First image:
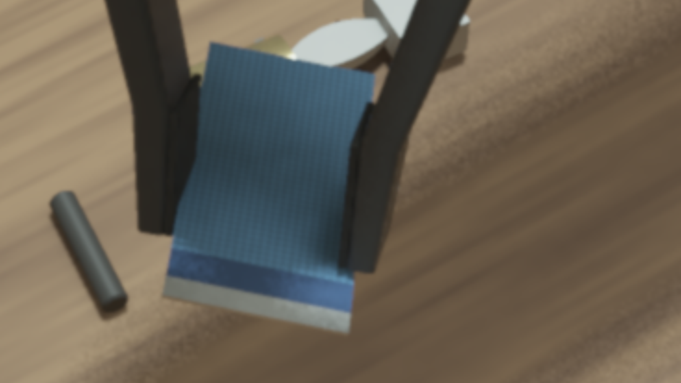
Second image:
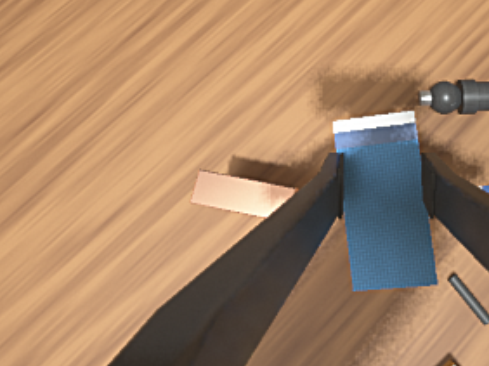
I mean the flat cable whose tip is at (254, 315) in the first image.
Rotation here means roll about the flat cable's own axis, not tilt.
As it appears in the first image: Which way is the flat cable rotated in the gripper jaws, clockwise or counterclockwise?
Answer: Clockwise
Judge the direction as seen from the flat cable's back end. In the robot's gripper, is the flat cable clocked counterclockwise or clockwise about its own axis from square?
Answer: Counterclockwise
